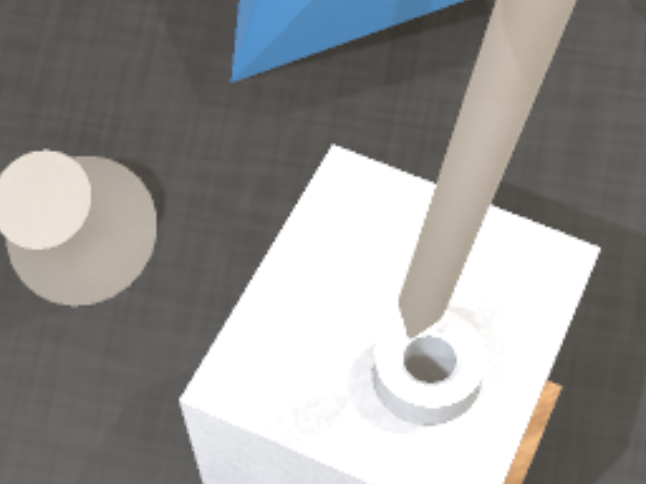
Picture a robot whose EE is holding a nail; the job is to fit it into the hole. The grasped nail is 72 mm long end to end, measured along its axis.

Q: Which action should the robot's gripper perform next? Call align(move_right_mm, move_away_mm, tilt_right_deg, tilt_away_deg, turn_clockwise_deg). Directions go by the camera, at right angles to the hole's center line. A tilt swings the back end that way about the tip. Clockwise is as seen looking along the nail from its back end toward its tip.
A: align(2.3, 0.6, -6, 2, 0)
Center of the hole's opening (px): (430, 356)
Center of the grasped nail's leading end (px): (410, 335)
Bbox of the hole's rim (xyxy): [403, 332, 457, 380]
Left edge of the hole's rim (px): (403, 351)
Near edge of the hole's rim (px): (426, 379)
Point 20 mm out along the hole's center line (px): (449, 249)
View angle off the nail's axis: 28°
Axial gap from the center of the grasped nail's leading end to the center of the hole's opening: 5 mm
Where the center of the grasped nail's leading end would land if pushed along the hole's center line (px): (407, 357)
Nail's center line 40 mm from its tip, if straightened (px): (451, 47)
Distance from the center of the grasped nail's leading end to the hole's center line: 2 mm
